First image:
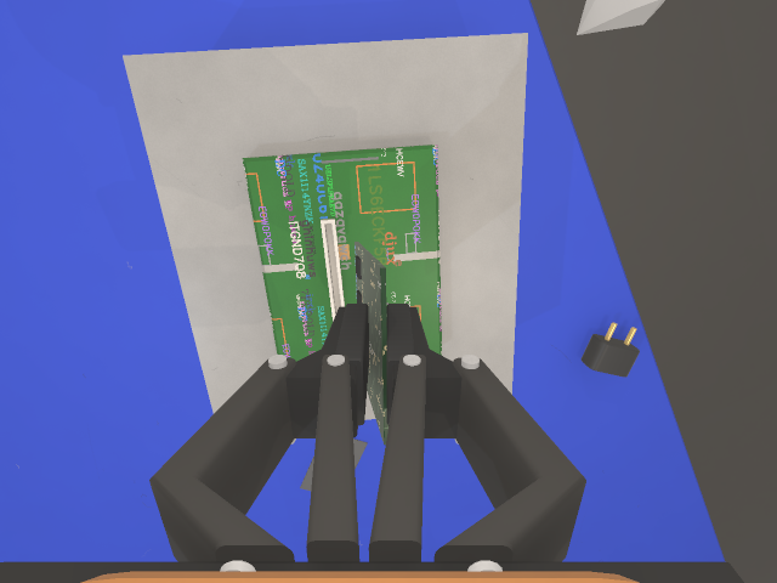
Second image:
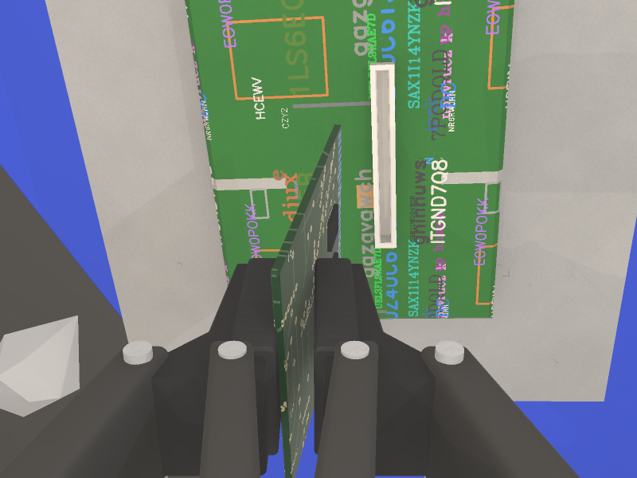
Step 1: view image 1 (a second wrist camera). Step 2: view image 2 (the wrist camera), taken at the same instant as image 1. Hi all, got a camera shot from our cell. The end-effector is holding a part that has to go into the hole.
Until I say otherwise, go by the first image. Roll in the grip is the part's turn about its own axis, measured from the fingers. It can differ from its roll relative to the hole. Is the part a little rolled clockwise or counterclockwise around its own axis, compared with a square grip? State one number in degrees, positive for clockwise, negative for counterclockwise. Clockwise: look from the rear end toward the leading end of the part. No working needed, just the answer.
-1.0

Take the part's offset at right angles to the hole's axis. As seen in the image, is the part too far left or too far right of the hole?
Too far right

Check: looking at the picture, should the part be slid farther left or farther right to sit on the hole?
Farther left

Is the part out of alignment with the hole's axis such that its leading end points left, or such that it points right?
Left

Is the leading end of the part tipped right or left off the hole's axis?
Left

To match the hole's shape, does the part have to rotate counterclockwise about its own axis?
Yes

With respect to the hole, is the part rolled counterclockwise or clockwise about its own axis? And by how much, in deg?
Clockwise, 3.6 degrees

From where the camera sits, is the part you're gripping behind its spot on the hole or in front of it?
In front

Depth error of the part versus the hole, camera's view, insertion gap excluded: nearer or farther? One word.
nearer

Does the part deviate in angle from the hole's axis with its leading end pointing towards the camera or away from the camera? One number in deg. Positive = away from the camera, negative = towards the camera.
+6.3
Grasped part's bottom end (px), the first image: (358, 306)
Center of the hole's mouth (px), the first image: (334, 278)
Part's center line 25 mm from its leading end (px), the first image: (367, 324)
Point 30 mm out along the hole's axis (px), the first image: (331, 298)
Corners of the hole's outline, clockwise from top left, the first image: (324, 224), (331, 223), (343, 327), (337, 327)
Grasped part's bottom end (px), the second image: (338, 223)
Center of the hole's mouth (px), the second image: (384, 162)
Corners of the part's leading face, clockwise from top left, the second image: (334, 127), (341, 127), (340, 304), (335, 304)
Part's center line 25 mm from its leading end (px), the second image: (319, 281)
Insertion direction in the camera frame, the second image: [0.08, -0.47, 0.88]
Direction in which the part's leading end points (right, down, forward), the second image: [0.20, -0.55, 0.81]
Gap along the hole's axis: 4.27 cm
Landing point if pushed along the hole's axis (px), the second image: (345, 163)
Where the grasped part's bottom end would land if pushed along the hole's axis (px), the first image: (357, 276)

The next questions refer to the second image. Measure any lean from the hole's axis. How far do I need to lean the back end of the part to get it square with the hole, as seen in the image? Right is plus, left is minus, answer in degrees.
6.6°

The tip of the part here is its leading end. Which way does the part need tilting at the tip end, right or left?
Left
